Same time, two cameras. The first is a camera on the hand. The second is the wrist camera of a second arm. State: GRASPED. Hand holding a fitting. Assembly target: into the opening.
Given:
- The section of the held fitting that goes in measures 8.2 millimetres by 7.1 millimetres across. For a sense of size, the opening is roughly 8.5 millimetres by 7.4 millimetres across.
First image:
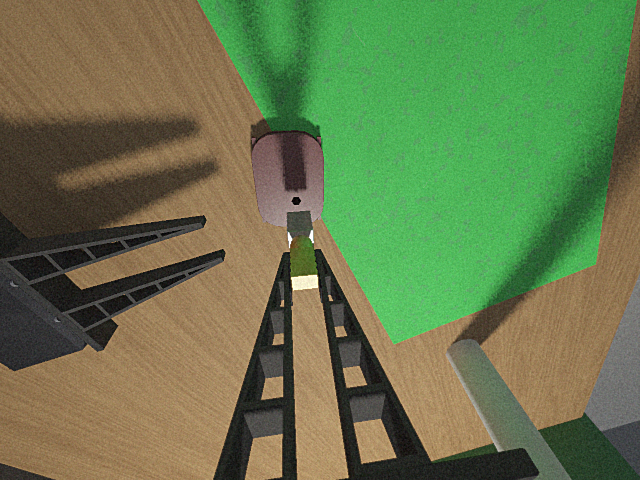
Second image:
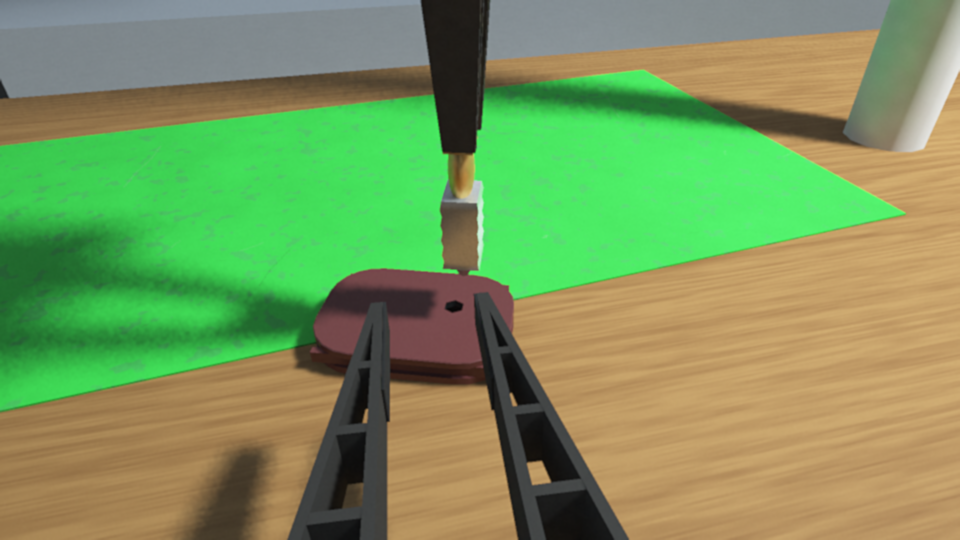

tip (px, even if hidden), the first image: (298, 214)
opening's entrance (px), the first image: (296, 201)
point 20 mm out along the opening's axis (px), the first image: (297, 211)
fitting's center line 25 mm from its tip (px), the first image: (300, 230)
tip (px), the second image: (463, 273)
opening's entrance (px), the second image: (454, 306)
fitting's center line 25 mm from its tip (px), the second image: (462, 218)
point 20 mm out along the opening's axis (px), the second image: (452, 266)
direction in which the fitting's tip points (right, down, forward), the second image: [0.01, 0.81, 0.58]
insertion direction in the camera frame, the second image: [0.01, 0.81, 0.58]
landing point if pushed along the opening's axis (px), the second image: (464, 305)
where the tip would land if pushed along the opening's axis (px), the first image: (297, 205)
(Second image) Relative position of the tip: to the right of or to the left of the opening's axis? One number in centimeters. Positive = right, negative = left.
0.44
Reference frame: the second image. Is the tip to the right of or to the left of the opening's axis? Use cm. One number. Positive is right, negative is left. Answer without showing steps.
0.44
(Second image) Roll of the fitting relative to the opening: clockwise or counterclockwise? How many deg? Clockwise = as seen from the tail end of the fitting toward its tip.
counterclockwise, 2°
